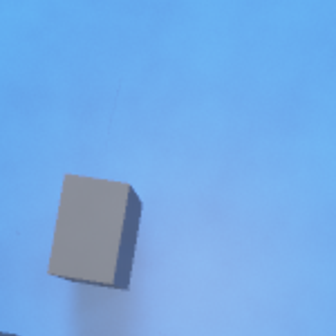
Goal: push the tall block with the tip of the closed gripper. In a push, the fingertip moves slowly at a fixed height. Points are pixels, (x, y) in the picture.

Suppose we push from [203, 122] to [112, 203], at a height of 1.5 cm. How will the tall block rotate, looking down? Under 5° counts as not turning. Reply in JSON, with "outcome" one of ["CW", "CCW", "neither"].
{"outcome": "CCW"}
